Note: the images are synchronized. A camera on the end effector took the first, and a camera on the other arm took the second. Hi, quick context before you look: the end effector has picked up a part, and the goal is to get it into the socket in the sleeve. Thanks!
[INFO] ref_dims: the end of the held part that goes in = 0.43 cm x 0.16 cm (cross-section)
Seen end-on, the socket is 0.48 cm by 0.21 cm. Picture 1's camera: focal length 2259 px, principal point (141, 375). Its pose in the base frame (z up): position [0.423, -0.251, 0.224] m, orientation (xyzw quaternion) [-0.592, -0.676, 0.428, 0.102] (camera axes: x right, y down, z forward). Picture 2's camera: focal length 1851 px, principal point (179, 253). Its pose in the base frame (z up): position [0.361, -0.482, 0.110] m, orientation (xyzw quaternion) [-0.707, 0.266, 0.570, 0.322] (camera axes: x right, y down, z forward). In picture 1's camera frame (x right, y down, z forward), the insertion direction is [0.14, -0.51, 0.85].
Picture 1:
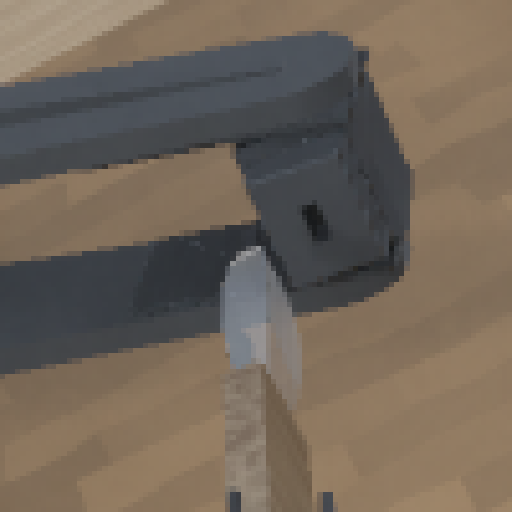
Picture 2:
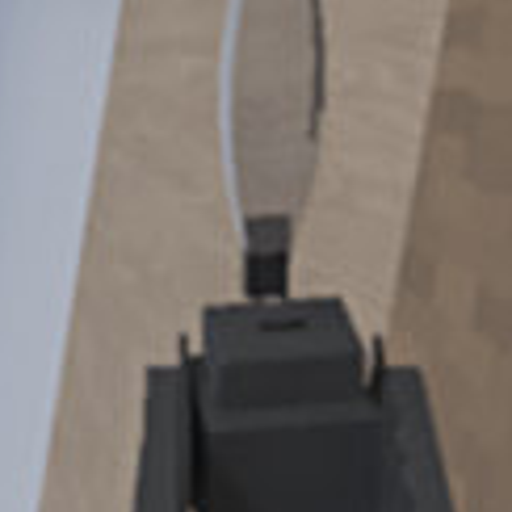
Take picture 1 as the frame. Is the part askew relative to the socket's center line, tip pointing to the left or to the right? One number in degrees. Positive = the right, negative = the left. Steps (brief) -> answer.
Tip at (256, 243)
30 mm back along its center line: (264, 384)
If it were straight, that would be at (228, 385)
The difference has a component of 35.5 px to the right
At about 10.15 px/mm, that's 35.5 / 10.15 = 3.5 mm
Its rear end leans asin(3.5 / 30) = 7° that way, so its tip points to the left
Answer: -7
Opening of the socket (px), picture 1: (316, 222)
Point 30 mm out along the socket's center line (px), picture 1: (295, 358)
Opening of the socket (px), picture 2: (283, 325)
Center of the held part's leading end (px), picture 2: (264, 295)
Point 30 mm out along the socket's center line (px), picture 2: (288, 37)
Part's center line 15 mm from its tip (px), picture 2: (270, 143)
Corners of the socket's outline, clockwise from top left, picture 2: (257, 322), (304, 318), (309, 328), (261, 332)
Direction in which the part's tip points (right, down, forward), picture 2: [-0.02, 0.94, 0.35]
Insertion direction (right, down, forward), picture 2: [0.01, 0.89, 0.46]
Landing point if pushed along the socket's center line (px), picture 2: (264, 355)
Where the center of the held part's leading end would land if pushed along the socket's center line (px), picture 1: (261, 217)
